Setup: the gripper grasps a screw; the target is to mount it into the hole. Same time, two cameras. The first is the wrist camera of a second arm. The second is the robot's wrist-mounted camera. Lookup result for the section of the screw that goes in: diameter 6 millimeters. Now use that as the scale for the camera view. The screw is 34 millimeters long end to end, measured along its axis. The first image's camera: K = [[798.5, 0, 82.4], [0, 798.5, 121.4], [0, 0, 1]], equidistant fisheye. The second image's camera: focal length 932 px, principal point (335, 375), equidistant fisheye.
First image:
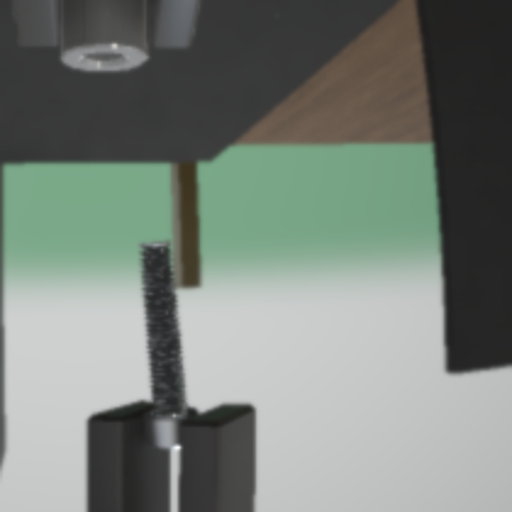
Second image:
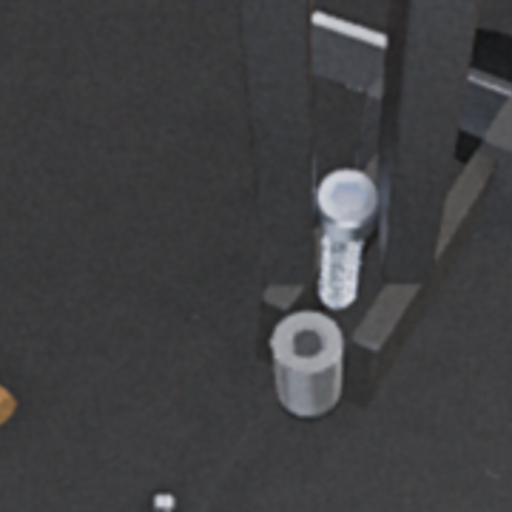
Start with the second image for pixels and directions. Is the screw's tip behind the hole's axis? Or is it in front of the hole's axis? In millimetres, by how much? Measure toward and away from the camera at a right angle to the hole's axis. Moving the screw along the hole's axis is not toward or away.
7 mm in front

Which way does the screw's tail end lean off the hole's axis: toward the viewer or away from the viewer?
Toward

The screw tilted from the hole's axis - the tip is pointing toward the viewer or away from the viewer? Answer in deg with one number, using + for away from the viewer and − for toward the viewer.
8

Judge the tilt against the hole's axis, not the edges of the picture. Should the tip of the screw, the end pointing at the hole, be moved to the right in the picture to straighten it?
Yes

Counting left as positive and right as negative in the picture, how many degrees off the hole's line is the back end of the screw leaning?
-2°
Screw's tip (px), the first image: (154, 242)
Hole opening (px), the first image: (104, 59)
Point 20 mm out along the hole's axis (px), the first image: (104, 180)
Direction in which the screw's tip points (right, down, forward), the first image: [-0.10, -0.99, 0.11]
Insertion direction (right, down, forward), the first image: [0.00, -0.98, 0.22]
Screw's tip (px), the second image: (336, 292)
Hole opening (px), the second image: (307, 341)
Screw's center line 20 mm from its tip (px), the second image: (343, 240)
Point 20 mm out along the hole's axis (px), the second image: (305, 289)
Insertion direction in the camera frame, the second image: [-0.01, 0.44, 0.90]
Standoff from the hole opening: 30 mm
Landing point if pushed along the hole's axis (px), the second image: (335, 370)
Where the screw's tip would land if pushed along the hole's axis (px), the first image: (151, 65)
